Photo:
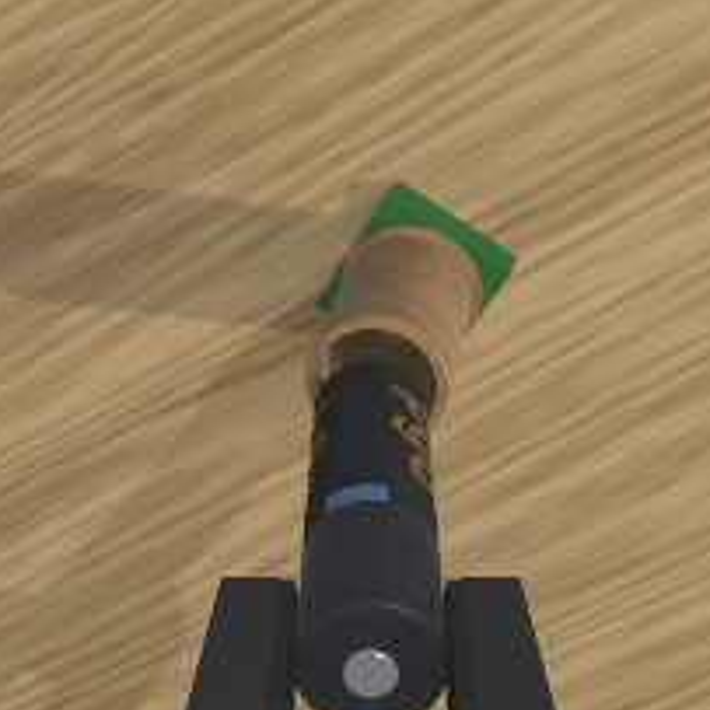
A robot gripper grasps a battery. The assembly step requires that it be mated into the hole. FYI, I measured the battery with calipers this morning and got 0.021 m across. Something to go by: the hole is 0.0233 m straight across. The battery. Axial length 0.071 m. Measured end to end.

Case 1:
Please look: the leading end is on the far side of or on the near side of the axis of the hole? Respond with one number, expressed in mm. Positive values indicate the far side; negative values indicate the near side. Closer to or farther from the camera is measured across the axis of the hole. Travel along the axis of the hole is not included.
1.6
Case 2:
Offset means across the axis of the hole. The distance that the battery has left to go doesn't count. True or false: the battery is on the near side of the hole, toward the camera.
False
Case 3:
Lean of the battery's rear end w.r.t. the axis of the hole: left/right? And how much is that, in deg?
right, 9.5°
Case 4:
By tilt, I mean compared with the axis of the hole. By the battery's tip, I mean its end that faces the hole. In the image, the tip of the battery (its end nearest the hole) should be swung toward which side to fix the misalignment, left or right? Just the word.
right
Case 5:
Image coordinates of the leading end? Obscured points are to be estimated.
(370, 410)
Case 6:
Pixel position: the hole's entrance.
(376, 384)
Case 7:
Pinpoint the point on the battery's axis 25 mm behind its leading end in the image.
(370, 484)
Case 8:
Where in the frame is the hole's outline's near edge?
(395, 332)
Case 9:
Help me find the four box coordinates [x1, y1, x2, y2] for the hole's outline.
[316, 328, 437, 439]
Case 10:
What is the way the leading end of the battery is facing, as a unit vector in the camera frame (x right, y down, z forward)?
[0.00, -0.33, 0.94]
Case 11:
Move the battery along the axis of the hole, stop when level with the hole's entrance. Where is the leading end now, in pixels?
(376, 392)
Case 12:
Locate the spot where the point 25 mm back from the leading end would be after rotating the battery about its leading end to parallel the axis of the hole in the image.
(345, 481)
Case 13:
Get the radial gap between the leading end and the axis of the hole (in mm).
1.7 mm
